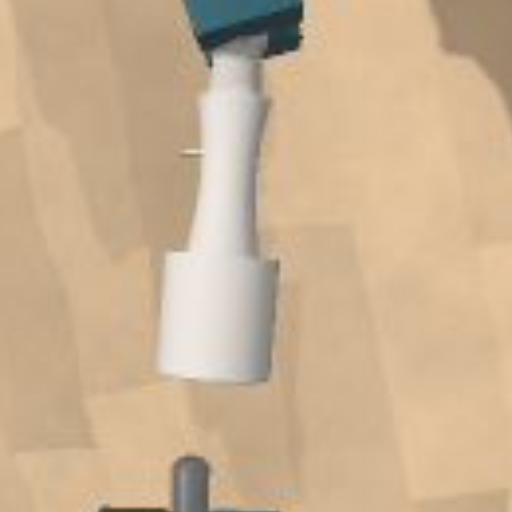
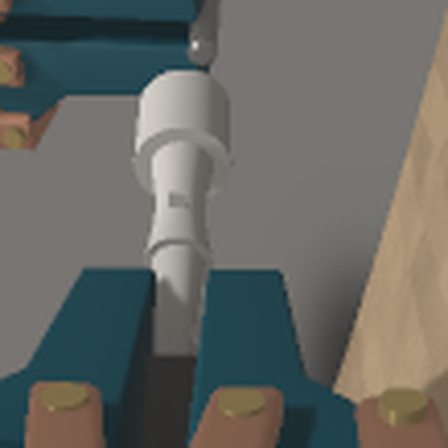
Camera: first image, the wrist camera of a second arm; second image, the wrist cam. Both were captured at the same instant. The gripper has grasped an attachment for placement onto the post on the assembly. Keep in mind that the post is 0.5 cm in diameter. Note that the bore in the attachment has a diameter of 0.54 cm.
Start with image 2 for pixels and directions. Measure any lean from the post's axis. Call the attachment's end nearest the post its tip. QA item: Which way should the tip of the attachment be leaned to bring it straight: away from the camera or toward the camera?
The tip should be leaned 3° away from the camera.
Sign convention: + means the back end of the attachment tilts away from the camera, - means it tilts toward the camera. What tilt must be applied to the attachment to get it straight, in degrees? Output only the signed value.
-3
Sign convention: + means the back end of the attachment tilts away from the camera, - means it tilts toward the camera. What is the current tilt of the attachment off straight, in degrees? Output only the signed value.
+3
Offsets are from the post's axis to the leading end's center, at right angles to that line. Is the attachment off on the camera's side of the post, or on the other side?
the other side
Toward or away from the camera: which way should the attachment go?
Toward the camera
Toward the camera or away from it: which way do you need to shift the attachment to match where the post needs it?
Toward
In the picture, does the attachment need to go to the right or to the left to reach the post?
It needs to go to the right.
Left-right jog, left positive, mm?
-2 mm
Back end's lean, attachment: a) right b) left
a
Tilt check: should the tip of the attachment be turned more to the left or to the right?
right
